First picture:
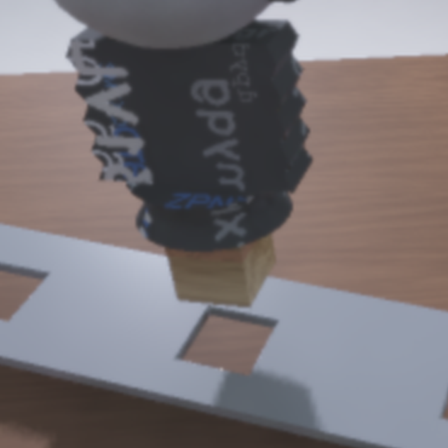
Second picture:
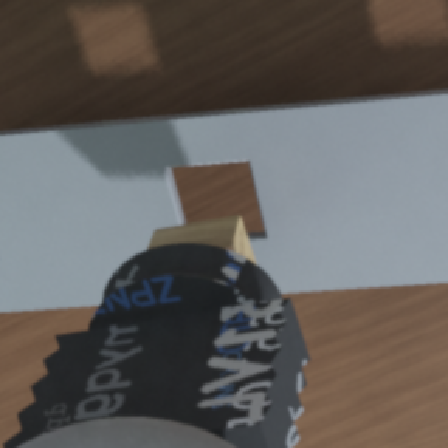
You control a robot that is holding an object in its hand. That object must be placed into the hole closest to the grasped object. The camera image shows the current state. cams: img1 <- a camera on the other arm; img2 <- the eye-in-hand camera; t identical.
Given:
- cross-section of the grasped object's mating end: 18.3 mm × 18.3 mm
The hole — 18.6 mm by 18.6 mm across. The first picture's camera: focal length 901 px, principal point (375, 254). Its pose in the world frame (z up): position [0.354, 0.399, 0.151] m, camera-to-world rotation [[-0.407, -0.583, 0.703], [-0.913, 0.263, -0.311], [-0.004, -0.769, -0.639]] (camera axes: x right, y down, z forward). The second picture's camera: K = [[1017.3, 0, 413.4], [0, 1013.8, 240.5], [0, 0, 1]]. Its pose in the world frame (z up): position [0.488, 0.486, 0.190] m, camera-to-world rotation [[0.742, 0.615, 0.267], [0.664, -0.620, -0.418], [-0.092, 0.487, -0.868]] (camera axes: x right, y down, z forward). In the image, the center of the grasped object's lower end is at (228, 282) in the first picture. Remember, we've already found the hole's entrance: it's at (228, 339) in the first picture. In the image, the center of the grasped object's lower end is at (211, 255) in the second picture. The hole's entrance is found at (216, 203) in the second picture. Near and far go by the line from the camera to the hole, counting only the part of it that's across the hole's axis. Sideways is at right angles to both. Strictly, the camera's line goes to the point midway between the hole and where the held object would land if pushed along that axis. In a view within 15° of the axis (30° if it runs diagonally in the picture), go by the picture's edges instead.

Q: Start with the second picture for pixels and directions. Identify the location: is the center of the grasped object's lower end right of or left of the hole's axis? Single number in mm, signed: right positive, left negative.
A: +4.5

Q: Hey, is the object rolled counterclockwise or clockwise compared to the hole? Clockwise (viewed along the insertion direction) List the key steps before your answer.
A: Across its leading end, its midline runs from (172, 262) to (251, 249)
Matched to the hole, that would run from (171, 260) to (251, 251)
So it's rolled about 3° counterclockwise
So: Counterclockwise

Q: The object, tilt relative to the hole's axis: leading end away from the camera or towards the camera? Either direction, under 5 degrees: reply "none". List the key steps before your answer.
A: Leading end at (211, 255)
50 mm back along its center line: (162, 418)
If it were straight, that would be at (133, 403)
The difference has a component of 1.7 px away from the camera
At about 4.44 px/mm, that's 1.7 / 4.44 = 0.4 mm
Its back end leans asin(0.4 / 50) = 0° that way
So: none

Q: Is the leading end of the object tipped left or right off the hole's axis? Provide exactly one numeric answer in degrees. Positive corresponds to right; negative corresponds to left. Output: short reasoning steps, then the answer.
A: Leading end at (211, 255)
50 mm back along its center line: (162, 418)
If it were straight, that would be at (133, 403)
The difference has a component of 32.8 px right
At about 5.96 px/mm, that's 32.8 / 5.96 = 5.5 mm
Its back end leans asin(5.5 / 50) = 6° that way, so its leading end points left
So: -6

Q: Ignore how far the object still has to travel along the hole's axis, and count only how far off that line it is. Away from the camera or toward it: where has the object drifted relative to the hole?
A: Away from it

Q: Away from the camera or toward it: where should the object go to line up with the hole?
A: Toward it
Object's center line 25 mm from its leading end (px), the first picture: (211, 192)
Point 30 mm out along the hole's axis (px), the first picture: (213, 243)
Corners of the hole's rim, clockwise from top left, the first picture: (209, 306), (277, 320), (248, 374), (176, 358)
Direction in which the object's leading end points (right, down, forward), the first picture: [0.06, 0.82, 0.56]
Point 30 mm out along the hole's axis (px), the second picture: (175, 273)
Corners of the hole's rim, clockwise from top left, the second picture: (165, 168), (247, 161), (265, 237), (186, 243)
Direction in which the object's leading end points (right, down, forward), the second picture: [0.00, -0.54, 0.84]
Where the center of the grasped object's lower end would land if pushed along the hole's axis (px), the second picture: (226, 226)
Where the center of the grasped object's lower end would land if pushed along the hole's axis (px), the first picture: (233, 321)

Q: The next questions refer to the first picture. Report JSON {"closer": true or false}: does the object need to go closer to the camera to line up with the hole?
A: {"closer": true}
